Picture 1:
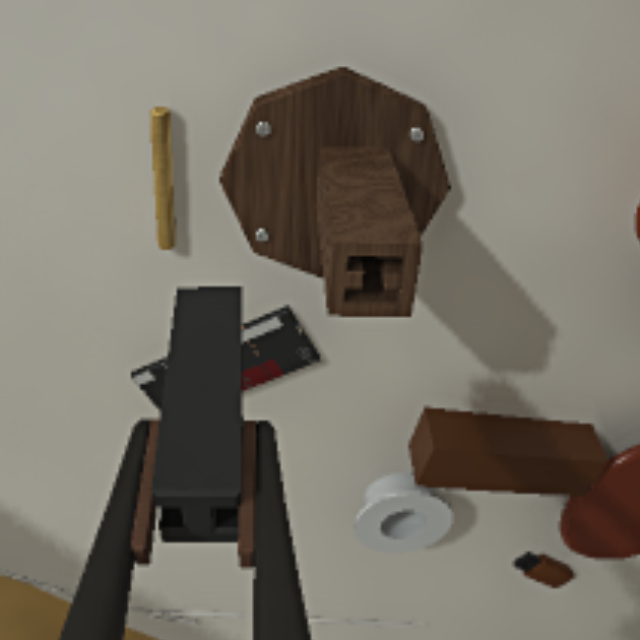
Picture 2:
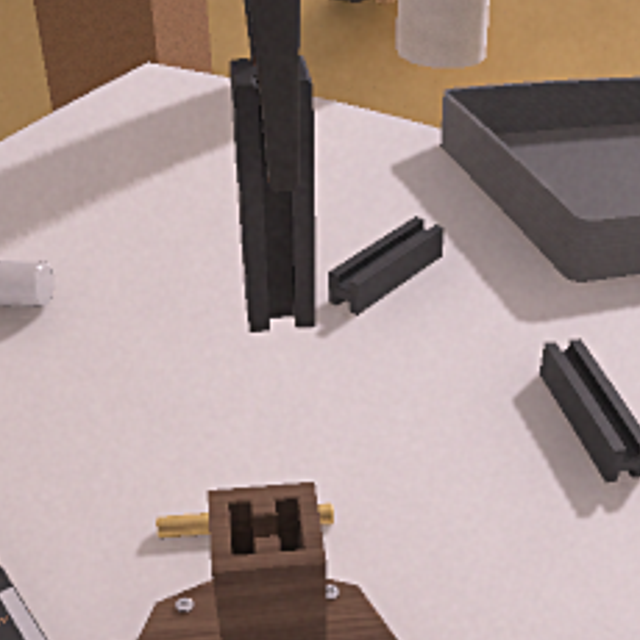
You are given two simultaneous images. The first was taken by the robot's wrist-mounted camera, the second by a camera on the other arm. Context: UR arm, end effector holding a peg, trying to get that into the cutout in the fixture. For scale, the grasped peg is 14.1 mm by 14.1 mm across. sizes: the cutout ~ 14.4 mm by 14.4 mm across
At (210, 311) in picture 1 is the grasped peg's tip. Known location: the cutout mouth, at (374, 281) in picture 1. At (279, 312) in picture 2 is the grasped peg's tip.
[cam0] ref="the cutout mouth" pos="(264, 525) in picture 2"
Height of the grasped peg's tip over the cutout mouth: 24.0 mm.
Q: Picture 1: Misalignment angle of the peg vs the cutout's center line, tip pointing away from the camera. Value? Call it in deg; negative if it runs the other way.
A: 0
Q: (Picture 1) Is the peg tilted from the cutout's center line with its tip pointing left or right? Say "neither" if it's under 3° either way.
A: neither
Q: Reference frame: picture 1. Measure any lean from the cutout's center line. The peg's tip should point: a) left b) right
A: b
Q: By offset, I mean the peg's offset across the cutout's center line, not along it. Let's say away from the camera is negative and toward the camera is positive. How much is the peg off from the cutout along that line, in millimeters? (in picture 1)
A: +10.5 mm
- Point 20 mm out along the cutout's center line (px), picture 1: (383, 328)
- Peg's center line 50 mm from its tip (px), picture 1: (200, 485)
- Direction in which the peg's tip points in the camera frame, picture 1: [-0.04, -0.59, 0.81]
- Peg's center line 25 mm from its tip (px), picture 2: (275, 215)
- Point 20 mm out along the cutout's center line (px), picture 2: (259, 454)
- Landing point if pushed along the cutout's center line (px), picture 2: (283, 396)
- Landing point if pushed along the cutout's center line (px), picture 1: (217, 254)
